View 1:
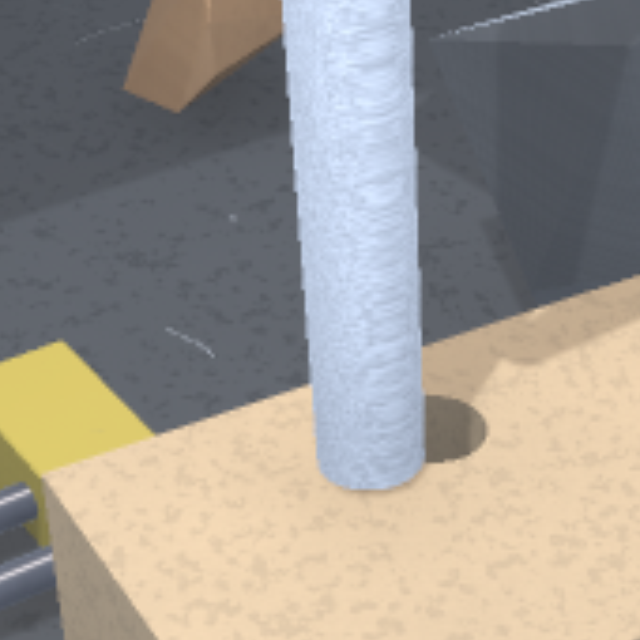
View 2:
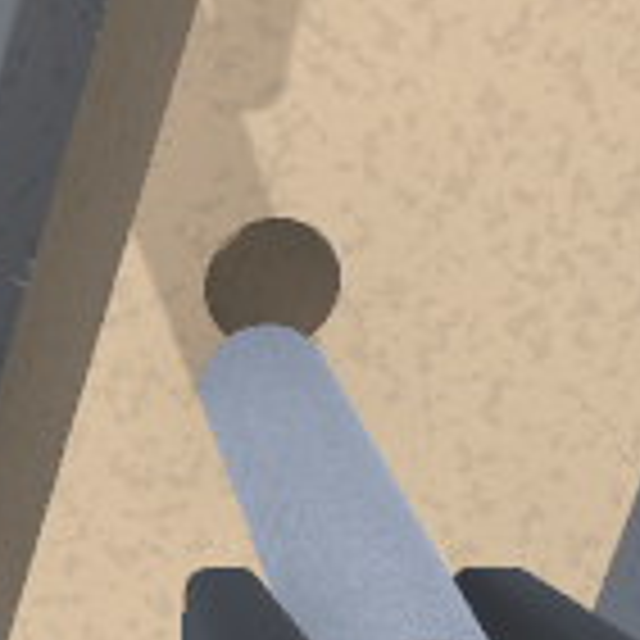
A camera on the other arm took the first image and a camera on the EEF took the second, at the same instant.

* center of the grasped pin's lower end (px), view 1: (370, 458)
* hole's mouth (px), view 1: (432, 428)
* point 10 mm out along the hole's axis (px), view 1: (437, 341)
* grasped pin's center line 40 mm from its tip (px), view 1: (348, 44)
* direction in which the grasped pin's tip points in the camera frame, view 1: [0.05, 0.78, 0.62]
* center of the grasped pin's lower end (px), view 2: (264, 387)
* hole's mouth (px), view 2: (272, 284)
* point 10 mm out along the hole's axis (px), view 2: (300, 313)
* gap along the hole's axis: 0.6 mm
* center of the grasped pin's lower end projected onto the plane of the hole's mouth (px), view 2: (263, 385)
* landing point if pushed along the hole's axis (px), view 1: (370, 463)

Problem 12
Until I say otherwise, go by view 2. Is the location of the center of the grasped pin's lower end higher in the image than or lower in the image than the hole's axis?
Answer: lower

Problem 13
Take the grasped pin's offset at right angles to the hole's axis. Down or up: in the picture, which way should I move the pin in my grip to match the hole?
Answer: up
